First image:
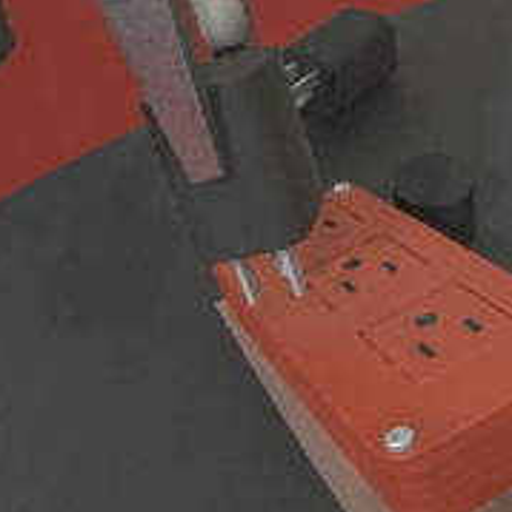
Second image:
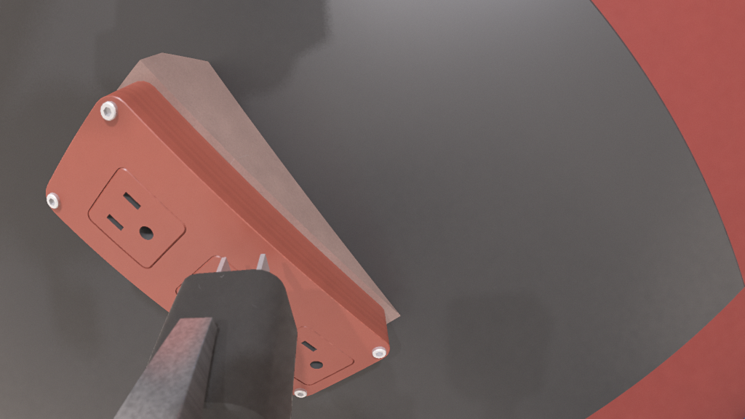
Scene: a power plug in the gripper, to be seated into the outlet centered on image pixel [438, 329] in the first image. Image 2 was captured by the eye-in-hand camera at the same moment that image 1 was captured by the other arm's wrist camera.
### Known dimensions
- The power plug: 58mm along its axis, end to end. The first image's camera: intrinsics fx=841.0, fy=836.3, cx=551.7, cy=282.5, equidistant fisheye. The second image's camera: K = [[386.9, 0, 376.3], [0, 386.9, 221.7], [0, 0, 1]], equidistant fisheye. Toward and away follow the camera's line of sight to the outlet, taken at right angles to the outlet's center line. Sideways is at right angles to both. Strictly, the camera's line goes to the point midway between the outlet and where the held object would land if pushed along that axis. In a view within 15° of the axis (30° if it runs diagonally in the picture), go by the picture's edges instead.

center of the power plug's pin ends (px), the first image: [283, 284]
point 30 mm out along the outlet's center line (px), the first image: [404, 214]
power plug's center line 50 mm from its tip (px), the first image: [219, 102]
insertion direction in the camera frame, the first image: [0.17, 0.84, 0.51]
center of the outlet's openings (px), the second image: [133, 221]
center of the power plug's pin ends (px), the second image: [250, 276]
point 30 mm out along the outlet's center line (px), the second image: [92, 277]
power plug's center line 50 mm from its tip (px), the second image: [216, 413]
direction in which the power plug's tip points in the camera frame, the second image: [-0.08, -0.52, 0.85]
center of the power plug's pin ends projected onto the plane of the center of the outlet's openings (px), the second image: [254, 259]
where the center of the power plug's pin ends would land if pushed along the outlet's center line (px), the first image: [294, 313]
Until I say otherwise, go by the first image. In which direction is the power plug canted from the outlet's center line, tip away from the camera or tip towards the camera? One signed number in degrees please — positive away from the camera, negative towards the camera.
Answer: 0
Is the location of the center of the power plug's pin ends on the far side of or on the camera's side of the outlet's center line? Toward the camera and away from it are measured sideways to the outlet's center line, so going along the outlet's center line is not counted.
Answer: far side
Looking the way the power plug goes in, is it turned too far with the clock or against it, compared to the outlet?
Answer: With it
